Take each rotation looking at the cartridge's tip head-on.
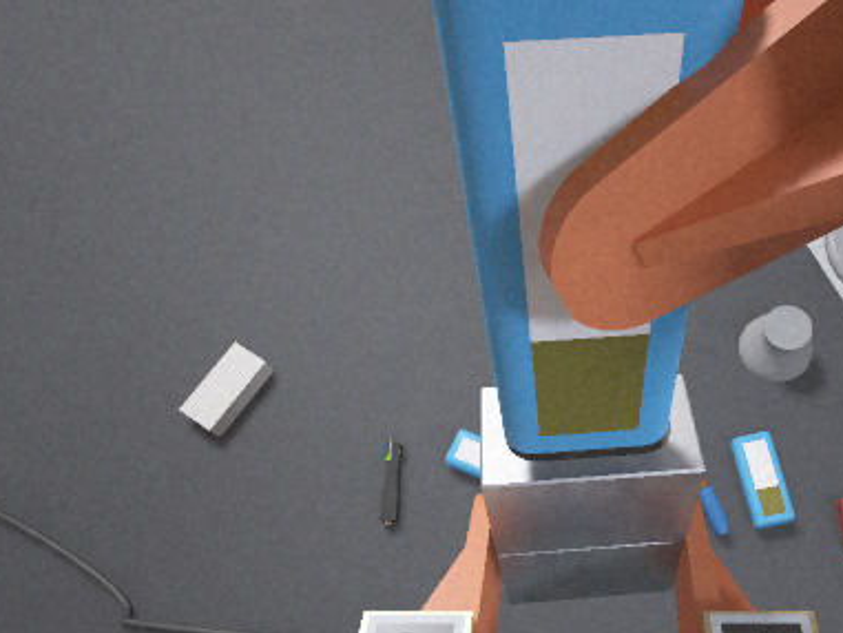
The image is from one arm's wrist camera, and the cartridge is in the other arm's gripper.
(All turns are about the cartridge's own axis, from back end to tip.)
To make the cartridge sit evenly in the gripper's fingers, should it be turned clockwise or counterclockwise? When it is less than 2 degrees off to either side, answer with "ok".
Clockwise
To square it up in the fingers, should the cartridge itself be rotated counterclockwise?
No
